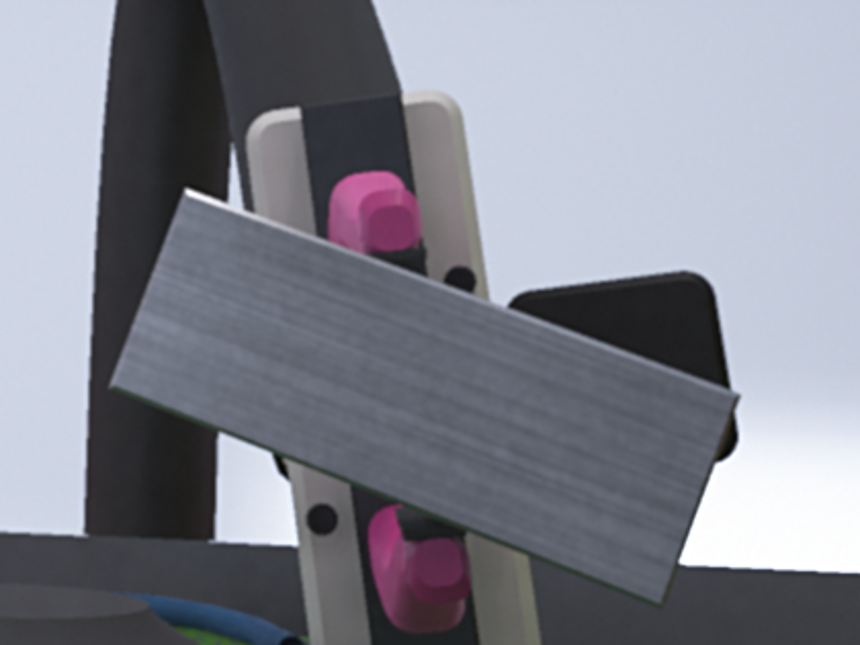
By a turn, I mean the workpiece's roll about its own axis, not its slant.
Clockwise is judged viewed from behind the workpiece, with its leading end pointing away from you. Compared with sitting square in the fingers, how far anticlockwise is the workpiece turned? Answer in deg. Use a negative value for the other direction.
28.0

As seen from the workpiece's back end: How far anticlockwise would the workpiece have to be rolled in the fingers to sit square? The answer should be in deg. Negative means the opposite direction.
-28.0

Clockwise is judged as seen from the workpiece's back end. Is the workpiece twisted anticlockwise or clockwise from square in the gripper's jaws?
anticlockwise
